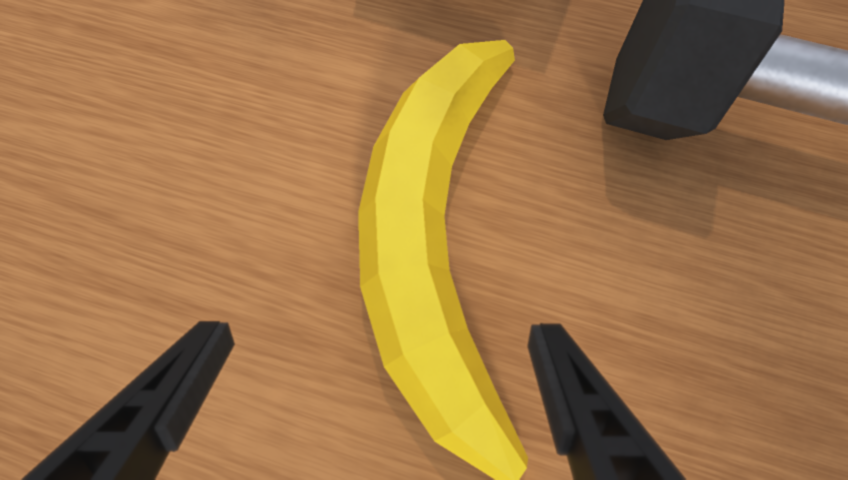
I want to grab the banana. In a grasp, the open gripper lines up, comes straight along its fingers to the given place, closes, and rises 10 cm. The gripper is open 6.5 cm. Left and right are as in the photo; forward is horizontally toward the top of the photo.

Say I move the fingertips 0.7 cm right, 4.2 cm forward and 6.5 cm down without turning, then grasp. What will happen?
It's held firmly, and lifts cleanly.

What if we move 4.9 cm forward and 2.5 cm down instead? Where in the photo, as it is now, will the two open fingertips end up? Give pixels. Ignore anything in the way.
(290, 181) and (497, 183)

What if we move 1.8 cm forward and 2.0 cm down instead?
(274, 273) and (506, 275)
